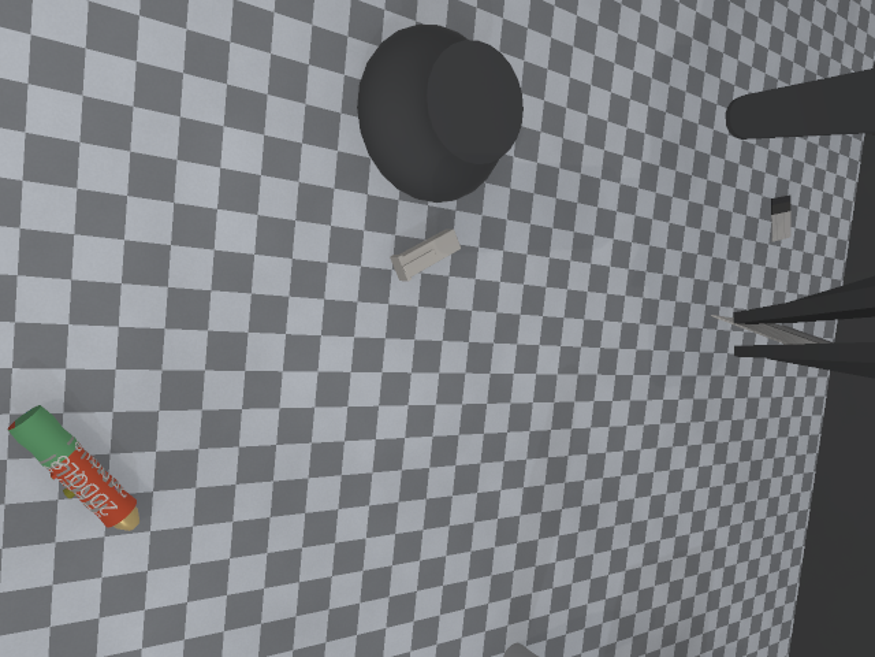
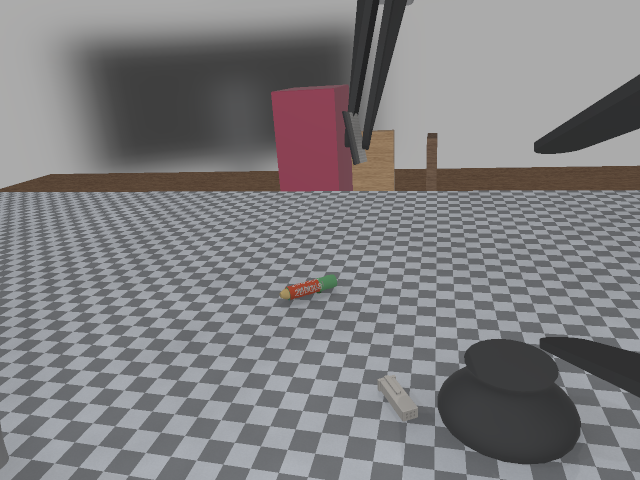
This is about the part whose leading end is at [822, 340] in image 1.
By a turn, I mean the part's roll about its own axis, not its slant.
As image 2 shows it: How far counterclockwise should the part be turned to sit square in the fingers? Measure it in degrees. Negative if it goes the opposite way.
-20
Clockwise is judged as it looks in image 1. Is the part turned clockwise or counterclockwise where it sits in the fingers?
Clockwise
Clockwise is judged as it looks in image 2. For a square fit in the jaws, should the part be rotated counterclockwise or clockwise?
Clockwise
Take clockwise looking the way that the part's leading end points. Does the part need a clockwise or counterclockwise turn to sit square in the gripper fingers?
Counterclockwise
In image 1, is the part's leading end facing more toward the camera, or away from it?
Away
